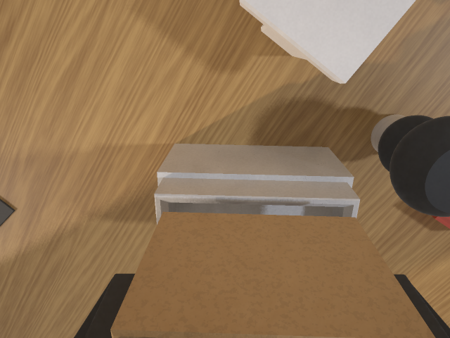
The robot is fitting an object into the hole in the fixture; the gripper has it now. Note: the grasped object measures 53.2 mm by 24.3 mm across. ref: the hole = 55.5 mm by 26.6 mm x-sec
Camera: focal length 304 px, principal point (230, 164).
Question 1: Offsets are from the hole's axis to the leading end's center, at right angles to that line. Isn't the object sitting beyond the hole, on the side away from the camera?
No

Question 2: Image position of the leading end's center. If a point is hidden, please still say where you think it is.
(256, 249)

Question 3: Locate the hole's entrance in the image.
(254, 243)

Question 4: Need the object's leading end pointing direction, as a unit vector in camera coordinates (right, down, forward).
[0.02, -0.37, 0.93]

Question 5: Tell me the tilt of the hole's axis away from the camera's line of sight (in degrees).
37°

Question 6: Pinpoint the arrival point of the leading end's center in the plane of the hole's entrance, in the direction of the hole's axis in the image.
(254, 231)

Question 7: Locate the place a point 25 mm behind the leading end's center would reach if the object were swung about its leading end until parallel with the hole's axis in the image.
(262, 321)
